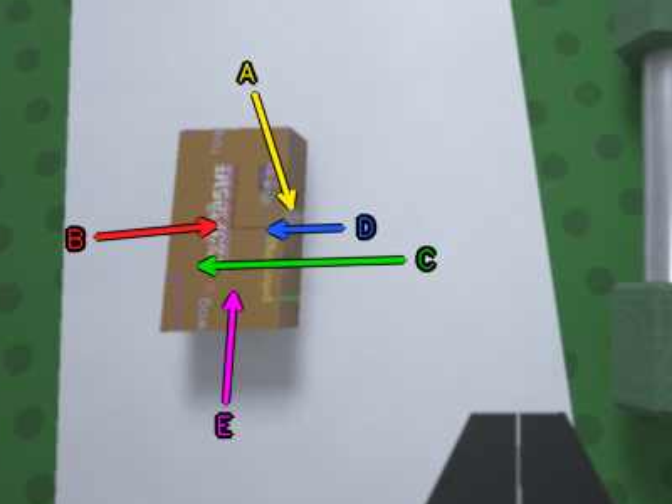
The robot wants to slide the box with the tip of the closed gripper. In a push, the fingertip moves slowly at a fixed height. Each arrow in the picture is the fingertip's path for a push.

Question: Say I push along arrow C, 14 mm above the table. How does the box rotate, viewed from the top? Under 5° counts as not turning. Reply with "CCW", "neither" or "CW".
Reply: CW
